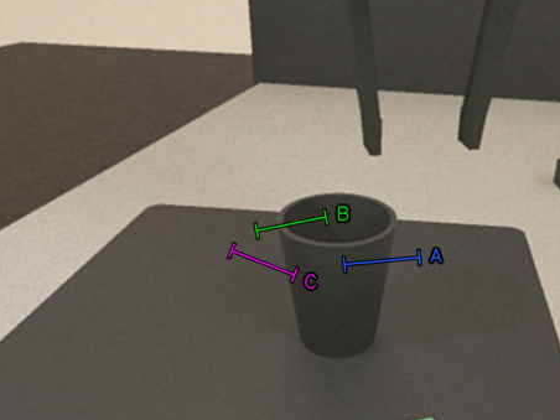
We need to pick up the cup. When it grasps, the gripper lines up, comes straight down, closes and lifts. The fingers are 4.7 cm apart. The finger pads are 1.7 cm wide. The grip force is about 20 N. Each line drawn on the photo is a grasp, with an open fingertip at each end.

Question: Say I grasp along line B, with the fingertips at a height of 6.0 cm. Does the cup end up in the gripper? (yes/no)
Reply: no
